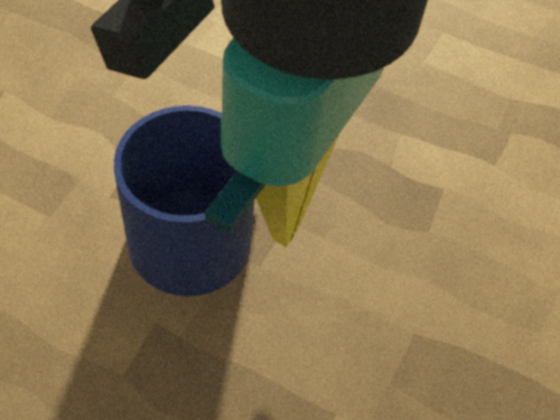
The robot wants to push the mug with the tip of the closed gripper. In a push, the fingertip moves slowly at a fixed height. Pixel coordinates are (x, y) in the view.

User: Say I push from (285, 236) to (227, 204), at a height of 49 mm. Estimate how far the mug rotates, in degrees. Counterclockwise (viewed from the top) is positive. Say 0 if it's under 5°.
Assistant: 0
